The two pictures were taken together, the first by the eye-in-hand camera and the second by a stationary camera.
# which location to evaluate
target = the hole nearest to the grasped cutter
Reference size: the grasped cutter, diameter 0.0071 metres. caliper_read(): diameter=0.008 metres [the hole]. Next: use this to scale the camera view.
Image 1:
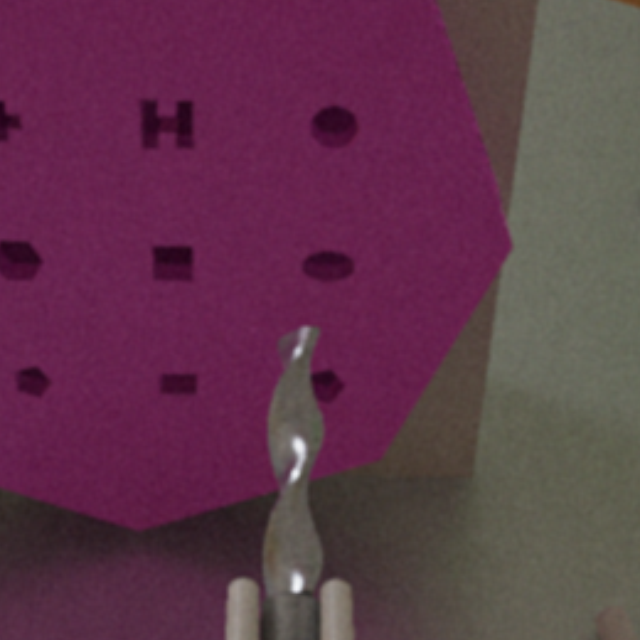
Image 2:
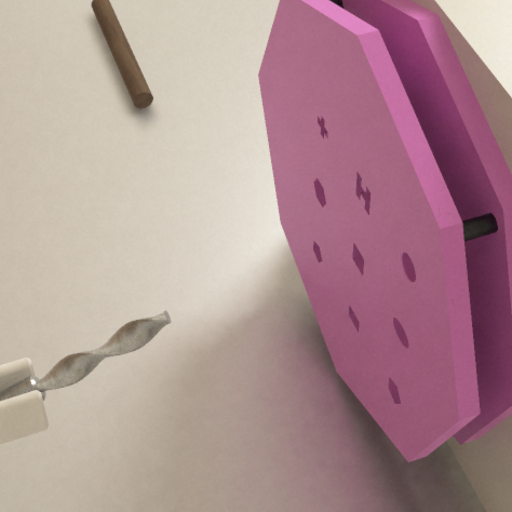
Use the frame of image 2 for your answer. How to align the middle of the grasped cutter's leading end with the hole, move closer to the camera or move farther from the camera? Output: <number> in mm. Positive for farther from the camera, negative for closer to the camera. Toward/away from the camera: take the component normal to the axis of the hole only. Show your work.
Image 2: leading end at (167, 316), hole at (408, 267)
Image 1: leading end at (298, 337), hole at (334, 128)
Let g be the gap along the axis, d the offset away from image 2's camera, and s the offset downward in image 2
s ≈ -5.3 mm
In image 2 it looks 60.4 mm out along the axis: 0.94 g + 0.33 d = 60.4
In image 1 it looks -6.2 mm across the axis (right is positive): -0.67 d + 0.74 s = -6.2
Solving: g = 63.1 mm, d = 3.4 mm
Final answer: -3.4

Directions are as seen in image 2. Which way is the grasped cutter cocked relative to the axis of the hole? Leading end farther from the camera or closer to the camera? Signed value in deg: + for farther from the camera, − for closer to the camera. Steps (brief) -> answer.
If it were straight, the grasped cutter would be seen about 81° from end-on
It's seen about 99° from end-on
Its rear end leans 99 - 81 = 18° farther from the camera, so its leading end points closer to the camera
Final answer: -18

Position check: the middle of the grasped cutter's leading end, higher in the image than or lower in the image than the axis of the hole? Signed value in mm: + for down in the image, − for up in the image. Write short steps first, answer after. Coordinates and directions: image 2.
Leading end at (167, 316), hole at (408, 267)
Gap along the axis ≈ 62.9 mm
Pushed straight in, it lands at (398, 249)
Its miss has a component of 20.7 px up in the image
Scale that way ≈ 3.91 px/mm
Offset = 20.7 / 3.91 = 5.3 mm
Final answer: -5.3

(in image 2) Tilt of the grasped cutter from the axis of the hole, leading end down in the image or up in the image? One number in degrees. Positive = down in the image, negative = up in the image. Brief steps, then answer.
Leading end at (167, 316)
30 mm back along its center line: (63, 373)
If it were straight, that would be at (51, 351)
The difference has a component of 25.2 px down in the image
At about 4.09 px/mm, that's 25.2 / 4.09 = 6.2 mm
Its rear end leans asin(6.2 / 30) = 12° that way, so its leading end points up in the image
Final answer: -12
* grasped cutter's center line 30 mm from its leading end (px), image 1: (292, 547)
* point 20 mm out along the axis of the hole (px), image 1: (337, 185)
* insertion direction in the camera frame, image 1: [0.00, -0.62, 0.79]
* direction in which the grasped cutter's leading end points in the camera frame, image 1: [0.02, -0.86, 0.51]
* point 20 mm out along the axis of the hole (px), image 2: (336, 289)
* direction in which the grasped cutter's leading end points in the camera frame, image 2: [0.87, -0.48, -0.05]
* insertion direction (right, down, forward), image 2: [0.94, -0.25, 0.22]
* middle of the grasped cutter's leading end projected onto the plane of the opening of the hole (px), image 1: (297, 124)

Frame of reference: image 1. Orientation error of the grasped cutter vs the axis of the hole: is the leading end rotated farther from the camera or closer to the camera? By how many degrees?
closer, 21 degrees
